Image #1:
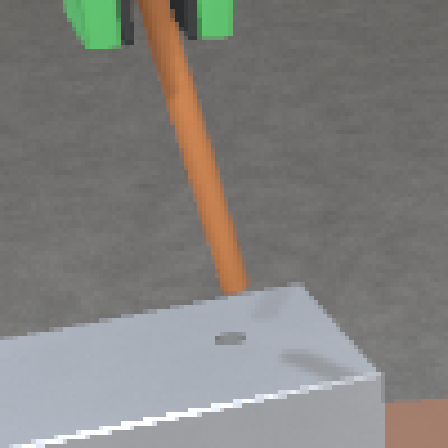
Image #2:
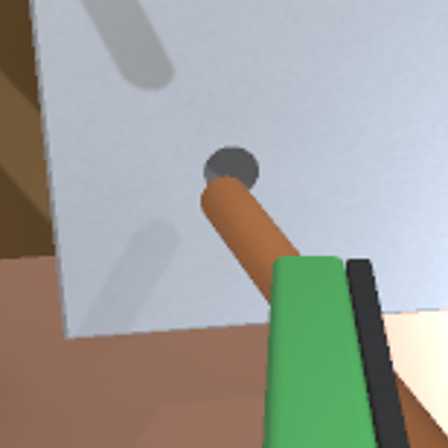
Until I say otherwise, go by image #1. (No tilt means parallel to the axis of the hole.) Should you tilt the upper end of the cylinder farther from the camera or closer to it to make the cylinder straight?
farther

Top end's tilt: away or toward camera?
toward

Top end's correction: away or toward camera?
away

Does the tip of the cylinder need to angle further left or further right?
Further left

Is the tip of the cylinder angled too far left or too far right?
Too far right

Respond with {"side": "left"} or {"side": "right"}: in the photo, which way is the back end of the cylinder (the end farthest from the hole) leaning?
{"side": "left"}

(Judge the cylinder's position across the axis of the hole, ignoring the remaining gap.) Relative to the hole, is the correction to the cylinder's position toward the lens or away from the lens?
Away from the lens

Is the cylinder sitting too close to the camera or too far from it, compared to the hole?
Too close

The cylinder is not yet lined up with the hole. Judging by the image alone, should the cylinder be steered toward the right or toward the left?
Toward the left
